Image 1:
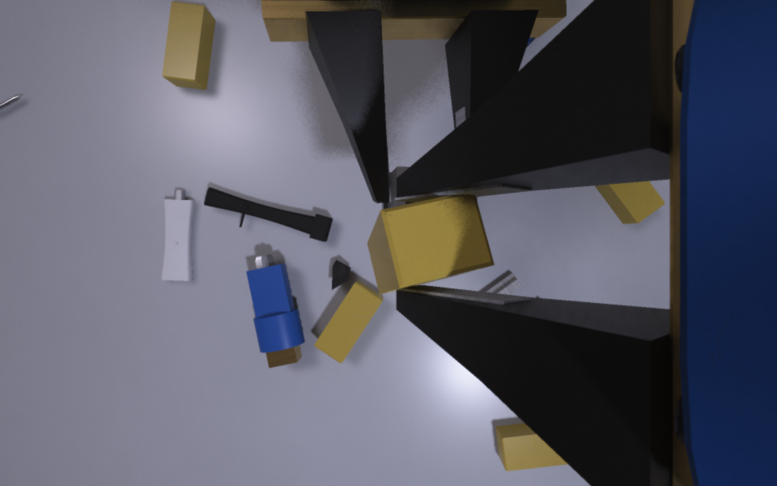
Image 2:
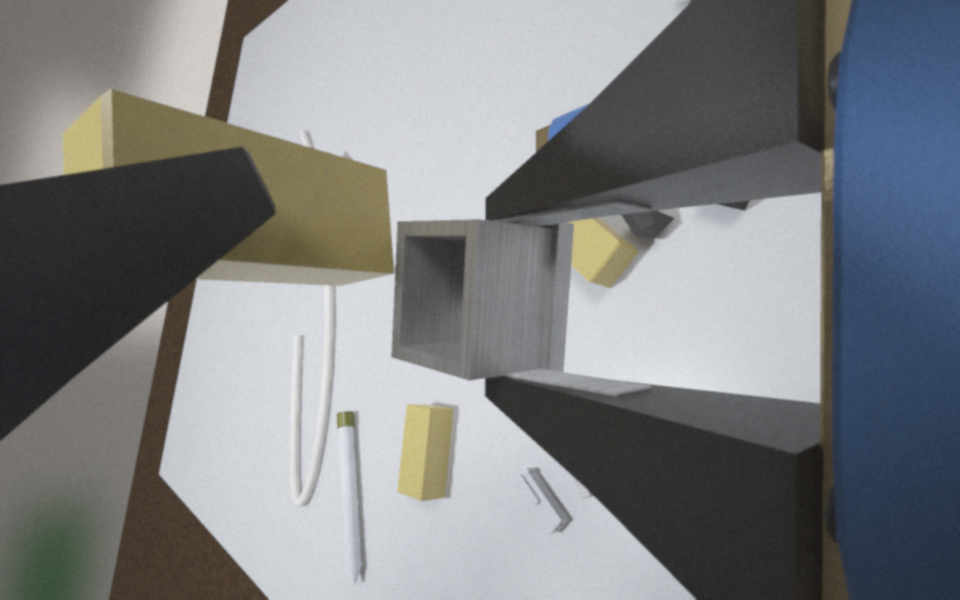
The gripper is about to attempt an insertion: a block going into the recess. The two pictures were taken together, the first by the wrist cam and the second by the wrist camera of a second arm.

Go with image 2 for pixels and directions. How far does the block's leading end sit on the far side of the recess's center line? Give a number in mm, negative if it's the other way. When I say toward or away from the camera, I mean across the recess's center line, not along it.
+18.8
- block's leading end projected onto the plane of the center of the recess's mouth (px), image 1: [403, 261]
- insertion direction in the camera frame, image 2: [0.71, -0.01, 0.70]
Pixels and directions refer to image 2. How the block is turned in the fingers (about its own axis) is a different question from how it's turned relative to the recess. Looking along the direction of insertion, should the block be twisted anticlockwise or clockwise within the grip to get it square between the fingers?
clockwise
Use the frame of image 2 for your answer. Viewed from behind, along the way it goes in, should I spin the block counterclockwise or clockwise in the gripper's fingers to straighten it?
clockwise
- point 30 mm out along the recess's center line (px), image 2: [264, 295]
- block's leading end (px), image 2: [365, 230]
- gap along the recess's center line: 2.3 mm
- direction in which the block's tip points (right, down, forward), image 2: [0.60, 0.02, 0.80]
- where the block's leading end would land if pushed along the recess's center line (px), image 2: [375, 231]
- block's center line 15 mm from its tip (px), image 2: [300, 220]
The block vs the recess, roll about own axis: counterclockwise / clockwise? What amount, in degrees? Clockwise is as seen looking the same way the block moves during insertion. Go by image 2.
counterclockwise, 13°
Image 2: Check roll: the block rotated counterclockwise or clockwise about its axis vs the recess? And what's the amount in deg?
counterclockwise, 13°
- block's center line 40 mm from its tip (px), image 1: [431, 242]
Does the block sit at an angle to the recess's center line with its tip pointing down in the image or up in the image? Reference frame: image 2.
down
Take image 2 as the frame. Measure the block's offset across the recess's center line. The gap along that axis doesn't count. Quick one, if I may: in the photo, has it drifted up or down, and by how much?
Up, 11.6 mm
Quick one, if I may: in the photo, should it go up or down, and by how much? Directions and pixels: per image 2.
Down, 11.6 mm
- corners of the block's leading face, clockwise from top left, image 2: [339, 194], [387, 176], [394, 270], [345, 281]
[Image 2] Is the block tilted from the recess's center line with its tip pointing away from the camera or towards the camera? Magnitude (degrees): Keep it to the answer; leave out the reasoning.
away, 9°
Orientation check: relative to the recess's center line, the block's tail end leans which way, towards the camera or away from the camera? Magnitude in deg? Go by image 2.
towards, 9°
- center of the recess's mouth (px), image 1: [437, 202]
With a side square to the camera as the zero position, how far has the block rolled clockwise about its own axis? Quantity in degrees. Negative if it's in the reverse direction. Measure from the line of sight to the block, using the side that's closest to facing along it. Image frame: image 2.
-18
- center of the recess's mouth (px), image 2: [430, 295]
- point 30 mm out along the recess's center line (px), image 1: [469, 191]
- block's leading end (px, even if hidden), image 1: [404, 261]
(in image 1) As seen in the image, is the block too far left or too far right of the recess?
Too far left
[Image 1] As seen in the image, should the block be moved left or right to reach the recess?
Right
